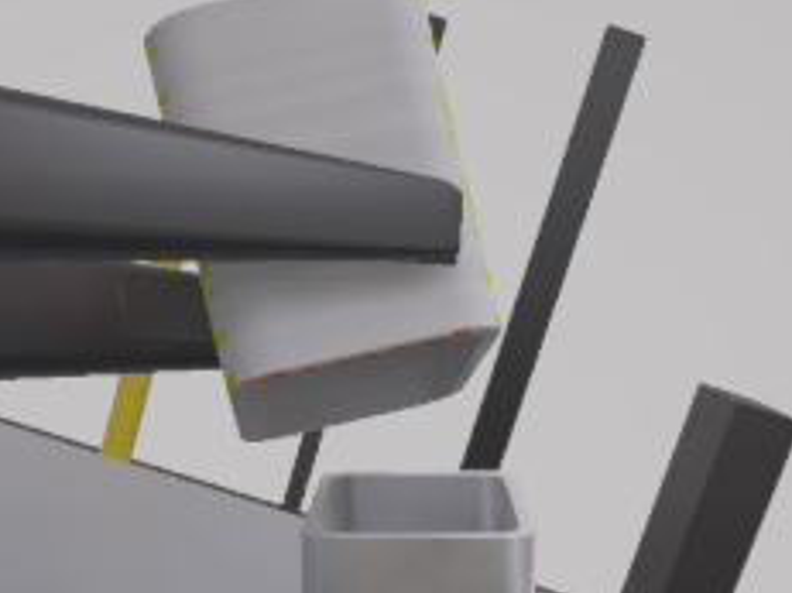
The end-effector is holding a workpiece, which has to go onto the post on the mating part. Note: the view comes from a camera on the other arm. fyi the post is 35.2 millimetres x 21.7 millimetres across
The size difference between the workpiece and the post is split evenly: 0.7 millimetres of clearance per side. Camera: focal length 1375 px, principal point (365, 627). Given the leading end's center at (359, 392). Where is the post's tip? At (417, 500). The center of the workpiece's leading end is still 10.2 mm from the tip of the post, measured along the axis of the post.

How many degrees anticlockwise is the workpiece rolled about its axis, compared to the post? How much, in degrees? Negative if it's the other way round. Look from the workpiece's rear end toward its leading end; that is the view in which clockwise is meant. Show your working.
Across its leading end, its midline runs from (235, 421) to (482, 363)
Matched to the post, that would run from (236, 423) to (483, 360)
So it's rolled about 7° anticlockwise
=> +7
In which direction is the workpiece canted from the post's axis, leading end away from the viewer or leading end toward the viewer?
toward
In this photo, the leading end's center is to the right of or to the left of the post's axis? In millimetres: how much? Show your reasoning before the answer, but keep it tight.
Leading end at (359, 392), post at (417, 500)
Gap along the axis ≈ 10.2 mm
Pushed straight on, it lands at (360, 487)
Its miss has a component of 57.2 px to the left
Scale that way ≈ 9.55 px/mm
Offset = 57.2 / 9.55 = 6.0 mm
=> 6.0 mm left
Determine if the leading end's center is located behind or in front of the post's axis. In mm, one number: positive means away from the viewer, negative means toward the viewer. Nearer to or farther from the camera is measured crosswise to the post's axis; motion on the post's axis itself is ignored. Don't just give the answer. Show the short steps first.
Leading end at (359, 392), post at (417, 500)
Gap along the axis ≈ 10.2 mm
Pushed straight on, it lands at (360, 487)
Its miss has a component of 13.4 px away from the viewer
Scale that way ≈ 1.79 px/mm
Offset = 13.4 / 1.79 = 7.5 mm
=> +7.5
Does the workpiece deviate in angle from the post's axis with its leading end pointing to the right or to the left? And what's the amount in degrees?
13° right
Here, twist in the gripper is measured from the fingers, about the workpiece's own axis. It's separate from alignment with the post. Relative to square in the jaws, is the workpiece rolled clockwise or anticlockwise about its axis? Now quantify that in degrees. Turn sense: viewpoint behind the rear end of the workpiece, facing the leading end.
0°
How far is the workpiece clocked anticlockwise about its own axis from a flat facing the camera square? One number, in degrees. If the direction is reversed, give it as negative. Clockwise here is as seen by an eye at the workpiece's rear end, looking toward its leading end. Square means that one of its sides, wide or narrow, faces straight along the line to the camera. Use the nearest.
+5
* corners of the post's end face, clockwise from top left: (322, 471), (512, 470), (538, 538), (297, 538)
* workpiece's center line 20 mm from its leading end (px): (314, 207)
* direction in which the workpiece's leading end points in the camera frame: [0.23, 0.97, 0.00]
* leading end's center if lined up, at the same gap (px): (417, 400)
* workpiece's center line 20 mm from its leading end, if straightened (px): (357, 193)
